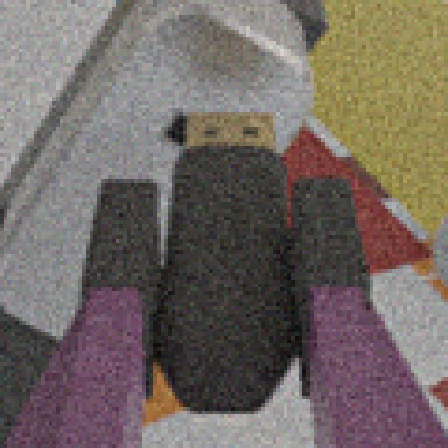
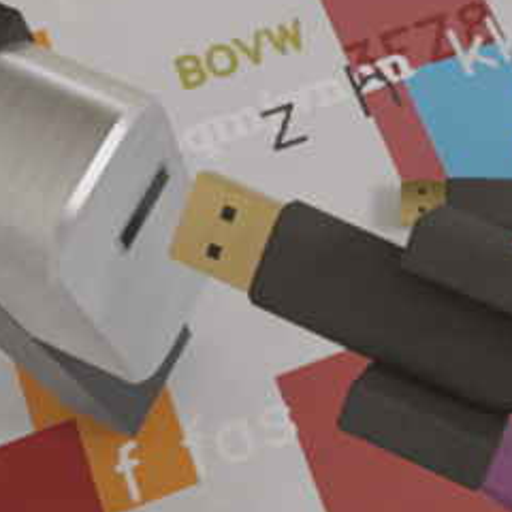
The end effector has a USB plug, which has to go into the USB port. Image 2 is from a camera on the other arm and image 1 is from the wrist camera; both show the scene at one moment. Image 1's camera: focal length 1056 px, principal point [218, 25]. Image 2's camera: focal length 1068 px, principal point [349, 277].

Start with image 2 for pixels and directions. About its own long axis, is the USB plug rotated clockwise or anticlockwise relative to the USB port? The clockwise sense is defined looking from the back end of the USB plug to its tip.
Anticlockwise

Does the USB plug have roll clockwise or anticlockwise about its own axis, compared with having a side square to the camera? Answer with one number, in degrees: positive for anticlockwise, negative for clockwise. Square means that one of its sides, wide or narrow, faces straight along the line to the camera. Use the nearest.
15

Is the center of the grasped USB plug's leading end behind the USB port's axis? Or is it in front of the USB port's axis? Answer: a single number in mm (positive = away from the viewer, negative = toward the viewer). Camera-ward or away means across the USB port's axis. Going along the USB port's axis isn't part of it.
-8.5

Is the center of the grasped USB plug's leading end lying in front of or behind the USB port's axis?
In front

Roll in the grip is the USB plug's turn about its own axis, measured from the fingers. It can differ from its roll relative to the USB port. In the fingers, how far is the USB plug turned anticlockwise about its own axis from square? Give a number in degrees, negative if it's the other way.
0

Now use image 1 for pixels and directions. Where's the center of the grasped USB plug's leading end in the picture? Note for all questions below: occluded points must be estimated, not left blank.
[231, 125]

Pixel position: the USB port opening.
[205, 143]

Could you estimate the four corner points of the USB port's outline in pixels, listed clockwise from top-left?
[179, 112], [248, 150], [231, 173], [163, 135]

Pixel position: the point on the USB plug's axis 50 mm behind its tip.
[223, 383]

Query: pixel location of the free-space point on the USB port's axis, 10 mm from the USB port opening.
[204, 177]

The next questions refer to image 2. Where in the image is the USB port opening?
[144, 207]

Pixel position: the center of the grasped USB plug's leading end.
[187, 212]

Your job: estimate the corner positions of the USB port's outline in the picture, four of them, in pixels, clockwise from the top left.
[162, 163], [168, 178], [126, 250], [119, 237]

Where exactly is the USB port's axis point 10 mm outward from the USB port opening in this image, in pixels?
[208, 235]

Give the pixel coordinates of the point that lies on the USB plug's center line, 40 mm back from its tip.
[471, 342]

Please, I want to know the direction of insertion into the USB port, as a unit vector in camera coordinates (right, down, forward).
[-0.90, -0.39, 0.16]

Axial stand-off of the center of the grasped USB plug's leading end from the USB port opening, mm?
8.8 mm

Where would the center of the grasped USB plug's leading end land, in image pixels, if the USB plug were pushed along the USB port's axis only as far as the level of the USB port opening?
[128, 186]

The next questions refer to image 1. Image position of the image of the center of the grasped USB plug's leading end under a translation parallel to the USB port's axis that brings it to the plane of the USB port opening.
[231, 97]

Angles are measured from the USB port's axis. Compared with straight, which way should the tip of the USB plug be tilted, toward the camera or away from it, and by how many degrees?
Away from the camera, 2°

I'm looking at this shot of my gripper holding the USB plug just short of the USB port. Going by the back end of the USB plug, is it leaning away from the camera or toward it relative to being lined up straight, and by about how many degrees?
Away from the camera, 2°
